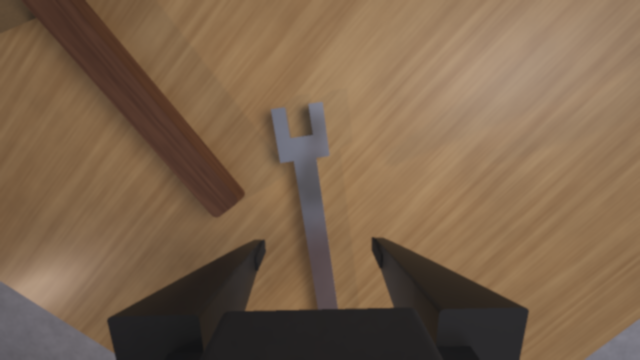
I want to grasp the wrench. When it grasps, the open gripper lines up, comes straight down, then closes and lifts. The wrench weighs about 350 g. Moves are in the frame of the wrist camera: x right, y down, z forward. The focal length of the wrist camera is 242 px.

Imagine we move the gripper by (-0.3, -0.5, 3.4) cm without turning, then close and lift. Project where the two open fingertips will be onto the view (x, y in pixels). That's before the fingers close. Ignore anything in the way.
(271, 227) and (358, 225)

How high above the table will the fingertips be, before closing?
1.7 cm

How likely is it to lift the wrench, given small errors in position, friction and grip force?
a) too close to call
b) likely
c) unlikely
c

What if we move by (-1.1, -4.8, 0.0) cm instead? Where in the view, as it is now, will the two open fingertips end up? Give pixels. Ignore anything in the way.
(249, 173) and (354, 171)

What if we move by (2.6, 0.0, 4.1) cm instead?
(307, 232) and (391, 230)

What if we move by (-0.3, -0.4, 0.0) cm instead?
(260, 238) and (366, 236)

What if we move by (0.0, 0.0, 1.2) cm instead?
(269, 240) and (367, 239)

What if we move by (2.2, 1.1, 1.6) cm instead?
(301, 254) and (397, 252)

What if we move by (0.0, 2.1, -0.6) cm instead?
(264, 280) and (373, 278)

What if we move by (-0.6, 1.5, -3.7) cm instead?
(238, 295) and (375, 292)

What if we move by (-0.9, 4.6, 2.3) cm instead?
(260, 298) and (352, 296)
